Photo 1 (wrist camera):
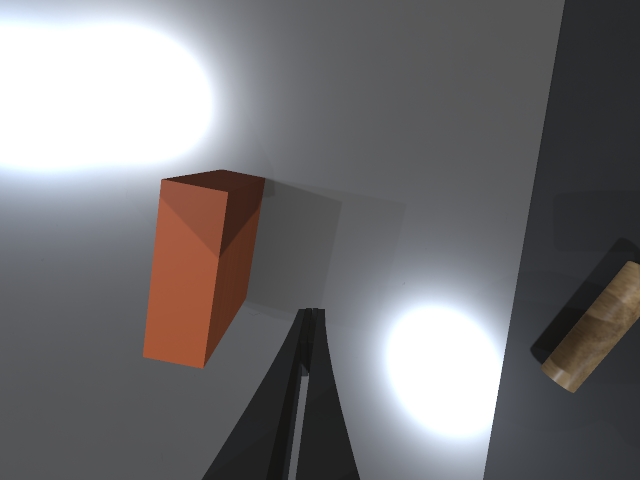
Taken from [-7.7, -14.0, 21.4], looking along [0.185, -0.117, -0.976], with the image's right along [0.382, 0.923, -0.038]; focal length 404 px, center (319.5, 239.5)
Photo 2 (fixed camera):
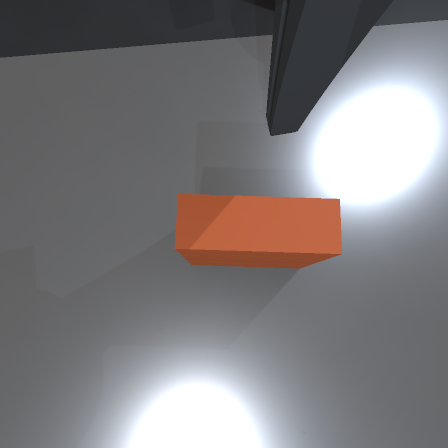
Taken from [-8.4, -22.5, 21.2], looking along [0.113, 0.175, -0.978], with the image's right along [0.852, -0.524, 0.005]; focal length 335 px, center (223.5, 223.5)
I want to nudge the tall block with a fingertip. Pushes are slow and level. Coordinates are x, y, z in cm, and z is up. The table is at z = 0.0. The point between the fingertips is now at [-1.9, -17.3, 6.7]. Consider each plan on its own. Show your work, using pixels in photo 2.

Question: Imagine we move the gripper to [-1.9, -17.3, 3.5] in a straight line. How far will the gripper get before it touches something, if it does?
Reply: Path of the gripper's tip: [281, 125] to [271, 154]
Height above the table: 6.7 cm to 3.5 cm
Nothing is in the way.
Answer: All the way

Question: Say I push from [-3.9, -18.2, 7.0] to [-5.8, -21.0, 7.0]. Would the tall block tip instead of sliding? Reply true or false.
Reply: Center of mass: [251, 238]
Path: [256, 157] to [255, 231]
The push is 7.0 cm up, and the edge of the base is 1.2 cm past the center of mass.
Tipping takes table friction over about 0.2, and most tables have more.
Answer: true

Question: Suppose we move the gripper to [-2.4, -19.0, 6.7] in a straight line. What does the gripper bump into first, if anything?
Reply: Path of the gripper's tip: [281, 125] to [293, 158]
Height above the table: 6.7 cm to 6.7 cm
Nothing is in the way.
Answer: Nothing

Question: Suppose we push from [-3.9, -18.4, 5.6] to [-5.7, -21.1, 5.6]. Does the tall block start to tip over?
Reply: Center of mass: [251, 238]
Path: [255, 174] to [255, 238]
The push is 5.6 cm up, and the edge of the base is 1.2 cm past the center of mass.
Tipping takes table friction over about 0.2, and most tables have more.
Answer: Yes

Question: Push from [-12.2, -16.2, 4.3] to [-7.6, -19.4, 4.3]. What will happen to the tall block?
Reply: Center of mass: [251, 238]
Path: [93, 226] to [203, 233]
The line of the push goes through the center of mass.
That leaves almost no lever to turn it.
Answer: It slides along with almost no turn.

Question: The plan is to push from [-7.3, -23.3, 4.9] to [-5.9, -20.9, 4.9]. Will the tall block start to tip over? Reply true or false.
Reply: Center of mass: [251, 238]
Path: [250, 298] to [248, 237]
The push is 4.9 cm up, and the edge of the base is 1.2 cm past the center of mass.
Tipping takes table friction over about 0.2, and most tables have more.
Answer: true
